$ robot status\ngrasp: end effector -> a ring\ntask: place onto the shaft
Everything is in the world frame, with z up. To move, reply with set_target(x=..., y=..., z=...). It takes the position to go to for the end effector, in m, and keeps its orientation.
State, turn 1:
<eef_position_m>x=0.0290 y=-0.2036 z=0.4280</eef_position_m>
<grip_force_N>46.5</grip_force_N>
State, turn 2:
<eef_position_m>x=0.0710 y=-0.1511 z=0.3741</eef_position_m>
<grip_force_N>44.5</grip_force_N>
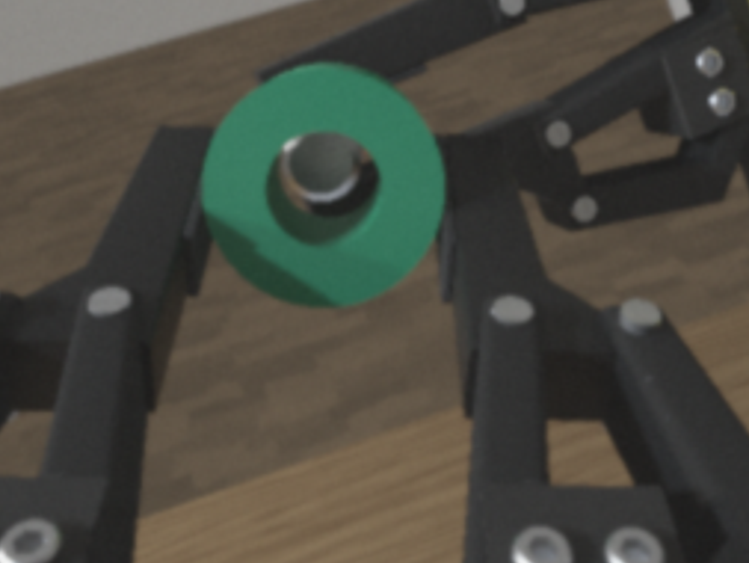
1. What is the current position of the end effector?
x=0.0710 y=-0.1511 z=0.3741
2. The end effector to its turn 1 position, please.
set_target(x=0.0290, y=-0.2036, z=0.4280)
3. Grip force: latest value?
44.5 N
